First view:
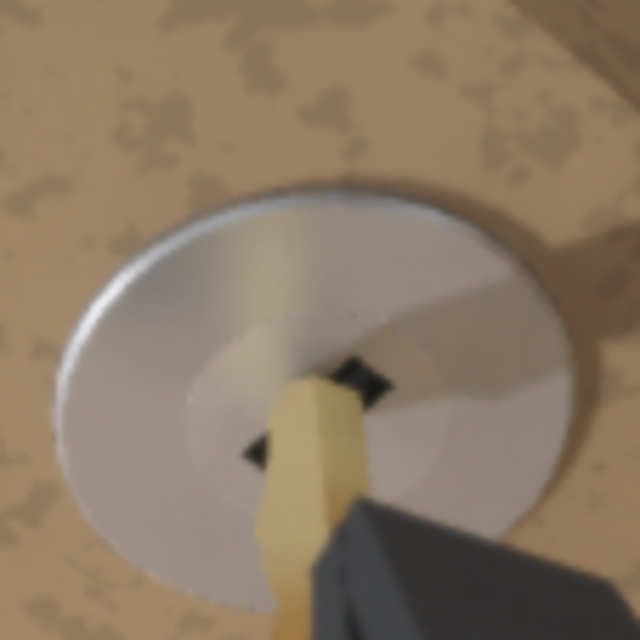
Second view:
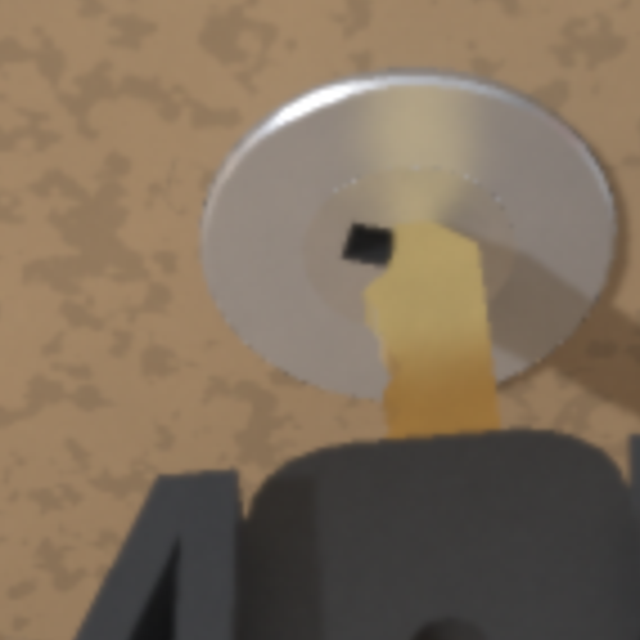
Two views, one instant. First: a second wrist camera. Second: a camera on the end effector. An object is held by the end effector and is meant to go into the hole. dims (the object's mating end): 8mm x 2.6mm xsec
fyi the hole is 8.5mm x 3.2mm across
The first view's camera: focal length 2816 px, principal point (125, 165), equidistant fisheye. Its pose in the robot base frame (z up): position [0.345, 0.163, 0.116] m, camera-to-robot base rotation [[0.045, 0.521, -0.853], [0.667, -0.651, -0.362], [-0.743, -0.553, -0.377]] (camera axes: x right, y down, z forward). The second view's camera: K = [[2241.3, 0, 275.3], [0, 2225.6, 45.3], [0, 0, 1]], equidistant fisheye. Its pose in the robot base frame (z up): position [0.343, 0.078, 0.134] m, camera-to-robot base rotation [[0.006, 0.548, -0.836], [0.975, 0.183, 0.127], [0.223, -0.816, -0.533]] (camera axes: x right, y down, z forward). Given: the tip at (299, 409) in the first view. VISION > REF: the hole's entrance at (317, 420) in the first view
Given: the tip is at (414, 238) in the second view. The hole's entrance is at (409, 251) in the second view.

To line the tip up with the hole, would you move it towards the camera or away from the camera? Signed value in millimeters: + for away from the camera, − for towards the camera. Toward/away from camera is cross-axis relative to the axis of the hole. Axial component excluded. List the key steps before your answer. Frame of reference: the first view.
The first view: tip at (299, 409), hole at (317, 420)
The second view: tip at (414, 238), hole at (409, 251)
Let g be the gap along the axis, d the offset away from the first view's camera, and s the offset to the right in the first view
s ≈ -0.8 mm
In the first view it looks -0.7 mm out along the axis: 0.61 g + 0.79 d = -0.7
In the second view it looks 0.4 mm across the axis (right is positive): -0.84 d + 0.54 s = 0.4
Solving: g = 0.1 mm, d = -1.0 mm
=> +1.0
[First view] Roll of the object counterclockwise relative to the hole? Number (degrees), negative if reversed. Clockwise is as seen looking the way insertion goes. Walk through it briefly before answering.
Across its tip, its midline runs from (277, 401) to (322, 417)
Matched to the hole, that would run from (281, 396) to (318, 423)
So it's rolled about 19° counterclockwise
=> +19
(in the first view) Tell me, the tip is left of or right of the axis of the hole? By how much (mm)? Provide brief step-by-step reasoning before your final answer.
Tip at (299, 409), hole at (317, 420)
Gap along the axis ≈ 0.2 mm
Pushed straight in, it lands at (299, 407)
Its miss has a component of 15.8 px left
Scale that way ≈ 19.21 px/mm
Offset = 15.8 / 19.21 = 0.8 mm
=> 0.8 mm left
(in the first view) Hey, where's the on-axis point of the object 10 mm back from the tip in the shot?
(310, 527)
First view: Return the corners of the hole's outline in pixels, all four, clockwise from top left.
(239, 454), (353, 353), (396, 385), (282, 484)
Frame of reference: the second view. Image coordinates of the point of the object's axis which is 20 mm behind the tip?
(431, 436)
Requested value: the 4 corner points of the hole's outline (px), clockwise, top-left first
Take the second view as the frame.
(352, 222), (478, 244), (465, 280), (340, 258)
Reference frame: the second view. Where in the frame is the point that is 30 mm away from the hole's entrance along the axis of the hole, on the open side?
(431, 584)
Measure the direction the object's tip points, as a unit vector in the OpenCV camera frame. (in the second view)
[0.00, -0.51, 0.86]
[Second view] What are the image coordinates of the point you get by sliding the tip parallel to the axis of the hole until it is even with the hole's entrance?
(414, 236)
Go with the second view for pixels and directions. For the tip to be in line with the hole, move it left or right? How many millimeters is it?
0.4 mm left
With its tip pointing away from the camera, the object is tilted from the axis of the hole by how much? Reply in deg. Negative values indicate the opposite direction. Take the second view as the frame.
+3
